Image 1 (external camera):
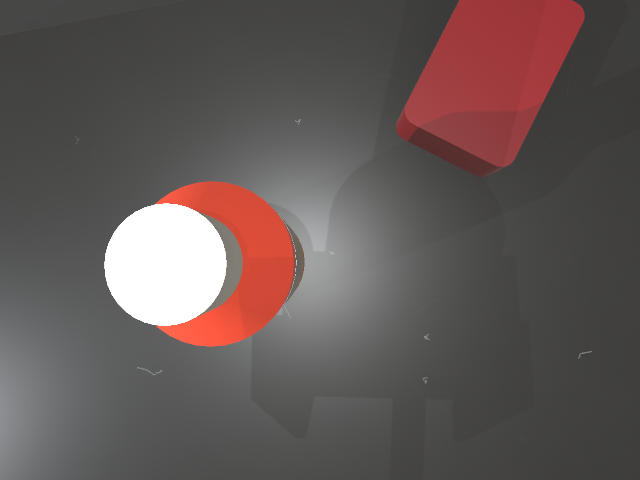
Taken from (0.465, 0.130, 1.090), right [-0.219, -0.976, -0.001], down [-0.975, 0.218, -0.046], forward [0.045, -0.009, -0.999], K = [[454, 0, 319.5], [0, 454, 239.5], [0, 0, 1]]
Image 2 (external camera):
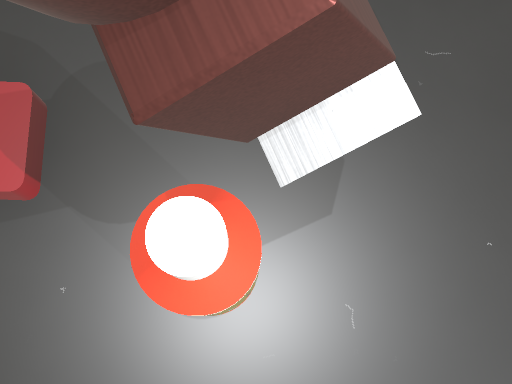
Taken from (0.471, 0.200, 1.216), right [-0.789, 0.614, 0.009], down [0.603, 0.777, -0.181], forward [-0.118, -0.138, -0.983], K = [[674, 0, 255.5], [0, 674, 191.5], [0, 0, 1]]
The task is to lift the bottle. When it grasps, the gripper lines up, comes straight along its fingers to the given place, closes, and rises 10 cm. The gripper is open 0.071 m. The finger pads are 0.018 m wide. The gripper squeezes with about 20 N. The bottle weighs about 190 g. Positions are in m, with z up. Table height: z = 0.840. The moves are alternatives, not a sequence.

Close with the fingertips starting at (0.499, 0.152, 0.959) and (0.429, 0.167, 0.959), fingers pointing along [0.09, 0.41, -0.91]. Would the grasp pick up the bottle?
Yes

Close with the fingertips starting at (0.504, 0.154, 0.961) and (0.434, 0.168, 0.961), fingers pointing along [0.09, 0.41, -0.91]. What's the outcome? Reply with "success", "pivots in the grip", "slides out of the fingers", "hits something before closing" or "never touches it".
success

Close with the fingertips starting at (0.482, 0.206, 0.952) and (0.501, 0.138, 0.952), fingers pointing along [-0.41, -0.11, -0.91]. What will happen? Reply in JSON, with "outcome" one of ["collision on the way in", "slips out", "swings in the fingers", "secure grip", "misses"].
{"outcome": "slips out"}

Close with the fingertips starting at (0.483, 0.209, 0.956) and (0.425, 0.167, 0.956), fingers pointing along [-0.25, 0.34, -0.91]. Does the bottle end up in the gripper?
Yes.

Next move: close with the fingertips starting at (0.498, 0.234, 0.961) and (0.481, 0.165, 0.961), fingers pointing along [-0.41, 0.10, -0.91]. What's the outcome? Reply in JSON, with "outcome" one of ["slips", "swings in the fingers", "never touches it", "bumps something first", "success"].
{"outcome": "bumps something first"}

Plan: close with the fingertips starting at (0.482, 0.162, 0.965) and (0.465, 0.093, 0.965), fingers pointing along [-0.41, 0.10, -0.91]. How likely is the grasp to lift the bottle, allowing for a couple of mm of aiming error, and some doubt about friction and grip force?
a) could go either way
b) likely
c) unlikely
c

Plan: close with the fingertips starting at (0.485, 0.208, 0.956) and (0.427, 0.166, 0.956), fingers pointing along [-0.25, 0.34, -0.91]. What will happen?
It's held firmly, and lifts cleanly.

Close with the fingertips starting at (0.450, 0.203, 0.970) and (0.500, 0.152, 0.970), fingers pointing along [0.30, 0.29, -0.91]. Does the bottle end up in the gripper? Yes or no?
Yes

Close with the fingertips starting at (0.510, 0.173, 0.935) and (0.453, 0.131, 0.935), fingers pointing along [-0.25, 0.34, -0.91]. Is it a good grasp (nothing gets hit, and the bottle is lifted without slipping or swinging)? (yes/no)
yes
